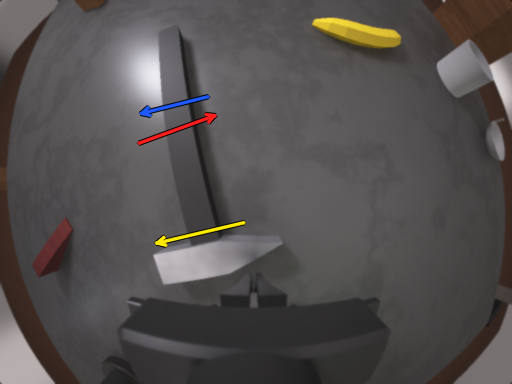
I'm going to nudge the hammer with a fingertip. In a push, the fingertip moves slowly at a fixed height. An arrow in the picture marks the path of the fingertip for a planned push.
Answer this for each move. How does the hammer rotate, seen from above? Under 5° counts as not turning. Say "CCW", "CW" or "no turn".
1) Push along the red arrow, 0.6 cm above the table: CW
